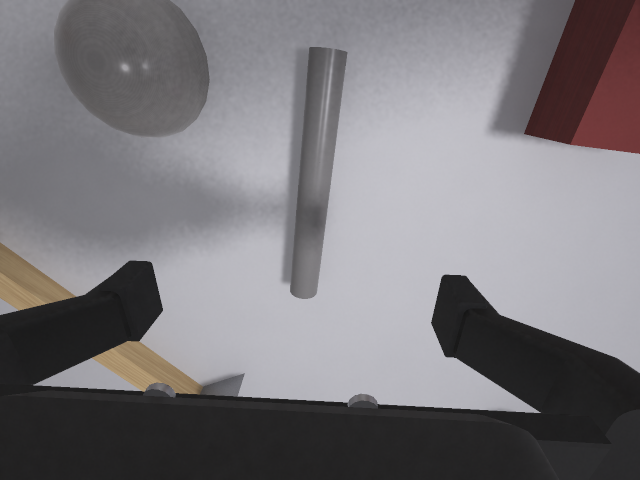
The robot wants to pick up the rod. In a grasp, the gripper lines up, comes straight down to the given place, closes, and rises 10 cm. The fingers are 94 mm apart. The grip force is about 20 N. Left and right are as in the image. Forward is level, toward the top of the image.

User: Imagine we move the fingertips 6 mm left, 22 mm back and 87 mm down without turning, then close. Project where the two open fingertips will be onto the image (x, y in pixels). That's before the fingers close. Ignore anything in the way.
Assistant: (227, 237) and (378, 244)

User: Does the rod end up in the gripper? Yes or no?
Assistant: Yes
